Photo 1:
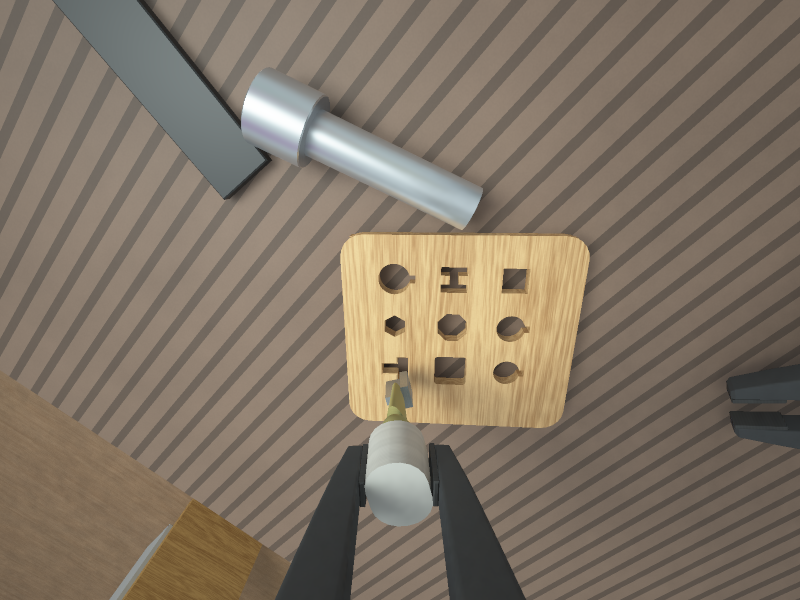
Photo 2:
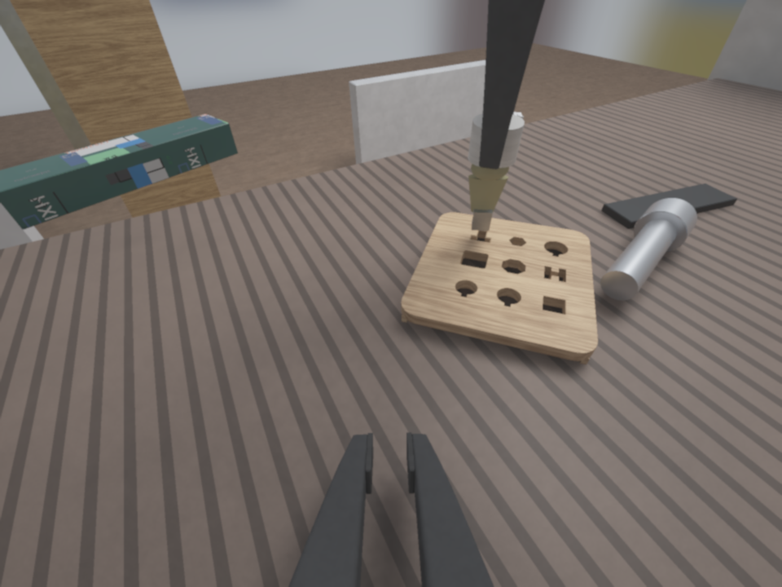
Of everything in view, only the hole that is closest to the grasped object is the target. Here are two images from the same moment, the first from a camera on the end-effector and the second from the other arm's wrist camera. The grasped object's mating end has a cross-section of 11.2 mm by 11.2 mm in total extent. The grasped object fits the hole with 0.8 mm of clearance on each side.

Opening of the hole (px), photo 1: (395, 369)
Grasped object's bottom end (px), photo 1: (398, 382)
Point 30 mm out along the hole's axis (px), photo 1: (389, 405)
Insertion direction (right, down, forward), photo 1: [0.07, -0.35, 0.93]
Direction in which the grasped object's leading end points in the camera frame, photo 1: [-0.01, -0.33, 0.94]
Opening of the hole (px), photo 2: (481, 235)
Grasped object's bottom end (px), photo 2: (479, 225)
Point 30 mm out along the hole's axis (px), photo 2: (488, 194)
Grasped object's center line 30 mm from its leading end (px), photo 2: (486, 184)
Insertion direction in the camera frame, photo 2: [0.02, 0.74, 0.68]
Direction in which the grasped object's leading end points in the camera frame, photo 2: [0.03, 0.67, 0.74]
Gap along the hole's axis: 9 mm
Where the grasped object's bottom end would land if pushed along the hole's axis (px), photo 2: (477, 236)
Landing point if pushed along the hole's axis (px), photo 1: (399, 372)
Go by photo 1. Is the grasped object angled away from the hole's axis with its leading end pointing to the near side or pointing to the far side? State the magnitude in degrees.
Far side, 1.8°
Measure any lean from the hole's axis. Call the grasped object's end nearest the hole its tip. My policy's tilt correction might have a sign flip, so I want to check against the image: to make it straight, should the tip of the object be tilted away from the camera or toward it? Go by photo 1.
The tip should be tilted toward the camera.
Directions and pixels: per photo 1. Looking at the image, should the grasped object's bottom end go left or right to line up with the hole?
Left
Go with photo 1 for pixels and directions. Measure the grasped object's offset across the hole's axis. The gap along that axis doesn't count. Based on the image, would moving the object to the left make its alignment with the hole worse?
No
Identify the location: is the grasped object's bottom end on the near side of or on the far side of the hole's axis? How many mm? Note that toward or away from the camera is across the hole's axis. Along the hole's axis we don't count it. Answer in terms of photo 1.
Far side, 2 mm
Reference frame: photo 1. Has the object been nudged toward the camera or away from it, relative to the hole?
Away from it
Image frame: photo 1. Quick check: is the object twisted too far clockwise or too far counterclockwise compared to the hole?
counterclockwise
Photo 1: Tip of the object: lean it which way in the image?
Right
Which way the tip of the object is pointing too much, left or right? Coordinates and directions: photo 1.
It points too much to the left.
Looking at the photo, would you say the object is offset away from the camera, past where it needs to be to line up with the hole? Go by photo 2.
No
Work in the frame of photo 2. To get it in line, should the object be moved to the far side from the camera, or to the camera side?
To the far side from the camera, 2 mm.
